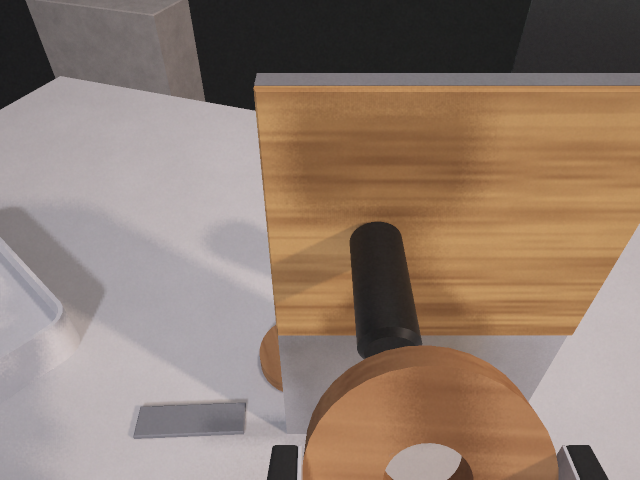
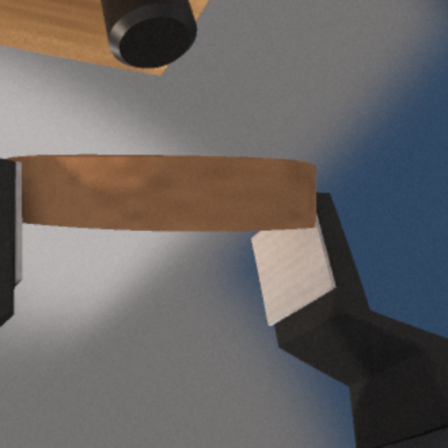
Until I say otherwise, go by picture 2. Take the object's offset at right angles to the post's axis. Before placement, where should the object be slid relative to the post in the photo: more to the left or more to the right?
It should be slid more to the right.
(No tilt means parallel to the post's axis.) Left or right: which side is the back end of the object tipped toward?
Left
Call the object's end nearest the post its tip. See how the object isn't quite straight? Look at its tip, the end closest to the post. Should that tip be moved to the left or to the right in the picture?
Left
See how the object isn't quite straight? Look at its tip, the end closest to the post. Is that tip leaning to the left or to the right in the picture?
Right
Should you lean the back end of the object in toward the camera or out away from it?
toward
